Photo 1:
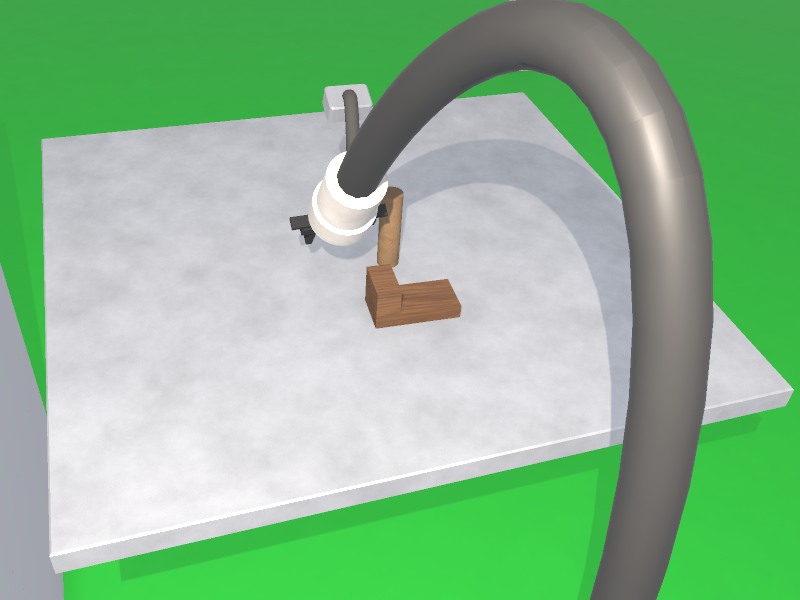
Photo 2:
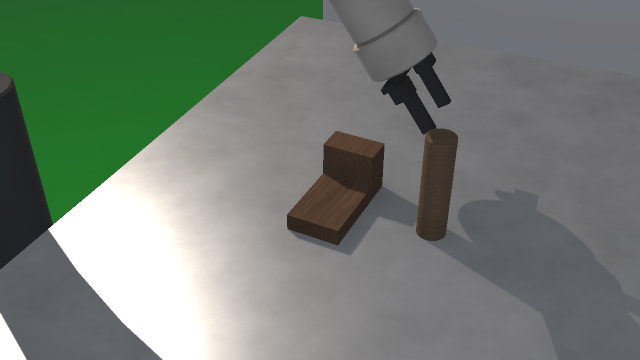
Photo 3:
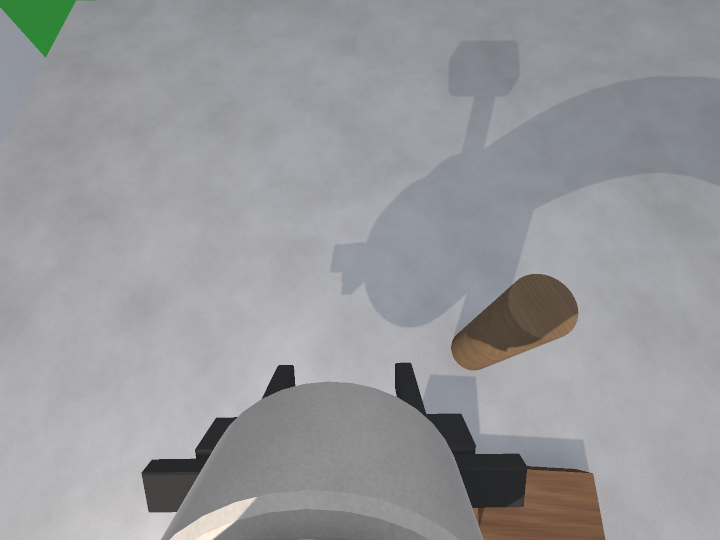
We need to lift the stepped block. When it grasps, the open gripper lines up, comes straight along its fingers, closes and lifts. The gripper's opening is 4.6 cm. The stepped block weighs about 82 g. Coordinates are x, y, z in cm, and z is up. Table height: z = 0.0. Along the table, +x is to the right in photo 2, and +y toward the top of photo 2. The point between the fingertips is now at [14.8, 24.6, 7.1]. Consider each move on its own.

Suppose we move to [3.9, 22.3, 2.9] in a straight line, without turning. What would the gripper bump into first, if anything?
The stepped block

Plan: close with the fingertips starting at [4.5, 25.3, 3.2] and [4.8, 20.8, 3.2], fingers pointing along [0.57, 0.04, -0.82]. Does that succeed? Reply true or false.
false

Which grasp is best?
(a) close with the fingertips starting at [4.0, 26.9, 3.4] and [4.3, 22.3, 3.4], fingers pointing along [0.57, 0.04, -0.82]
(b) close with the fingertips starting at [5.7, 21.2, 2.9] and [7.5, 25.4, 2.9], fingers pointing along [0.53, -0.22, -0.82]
(b)

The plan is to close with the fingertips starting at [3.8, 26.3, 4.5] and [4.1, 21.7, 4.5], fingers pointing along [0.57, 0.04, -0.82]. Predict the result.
It slips out as the fingers close.

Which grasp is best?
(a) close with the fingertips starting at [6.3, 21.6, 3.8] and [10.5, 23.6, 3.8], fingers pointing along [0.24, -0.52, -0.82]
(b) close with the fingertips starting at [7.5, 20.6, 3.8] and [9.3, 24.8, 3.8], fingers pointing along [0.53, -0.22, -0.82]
(b)

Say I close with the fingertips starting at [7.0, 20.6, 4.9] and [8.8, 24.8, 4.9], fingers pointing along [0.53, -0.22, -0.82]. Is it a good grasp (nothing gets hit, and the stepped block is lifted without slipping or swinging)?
Yes

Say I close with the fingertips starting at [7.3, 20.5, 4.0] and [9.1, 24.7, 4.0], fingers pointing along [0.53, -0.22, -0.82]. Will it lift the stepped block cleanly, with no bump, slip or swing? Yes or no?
Yes

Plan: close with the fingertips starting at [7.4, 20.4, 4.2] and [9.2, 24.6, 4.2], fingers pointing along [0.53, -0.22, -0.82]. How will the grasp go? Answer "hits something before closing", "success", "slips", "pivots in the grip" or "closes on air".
success

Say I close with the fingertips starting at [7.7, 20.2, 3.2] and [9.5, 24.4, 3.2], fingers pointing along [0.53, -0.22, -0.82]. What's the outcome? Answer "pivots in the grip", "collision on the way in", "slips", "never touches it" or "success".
success

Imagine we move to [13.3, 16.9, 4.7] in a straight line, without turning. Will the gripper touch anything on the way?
Yes

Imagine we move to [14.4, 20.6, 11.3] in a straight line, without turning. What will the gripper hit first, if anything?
Nothing

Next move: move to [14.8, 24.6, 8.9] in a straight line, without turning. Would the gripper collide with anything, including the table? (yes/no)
no
